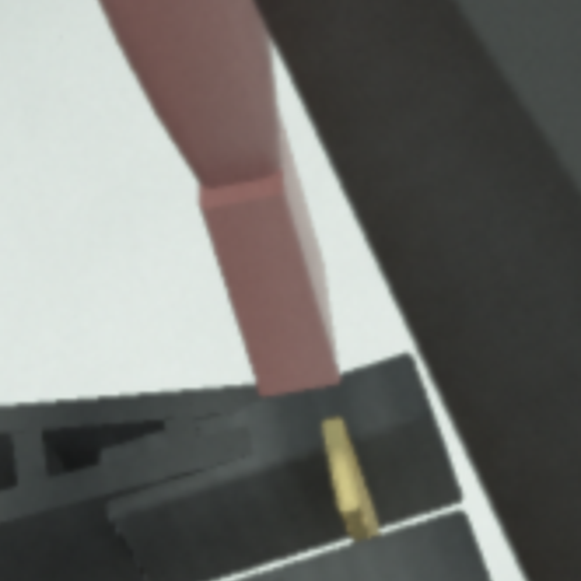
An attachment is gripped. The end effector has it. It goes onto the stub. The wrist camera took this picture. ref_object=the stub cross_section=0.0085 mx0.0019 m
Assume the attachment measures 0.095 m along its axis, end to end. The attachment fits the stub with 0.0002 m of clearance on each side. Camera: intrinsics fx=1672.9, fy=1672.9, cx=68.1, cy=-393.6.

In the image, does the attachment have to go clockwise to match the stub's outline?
No.

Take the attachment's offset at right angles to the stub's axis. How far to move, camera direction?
3.5 mm toward the camera.

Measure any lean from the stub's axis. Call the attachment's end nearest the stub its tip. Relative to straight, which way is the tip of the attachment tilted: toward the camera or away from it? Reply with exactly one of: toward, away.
toward

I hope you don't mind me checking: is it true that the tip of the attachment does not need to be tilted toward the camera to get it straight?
Yes
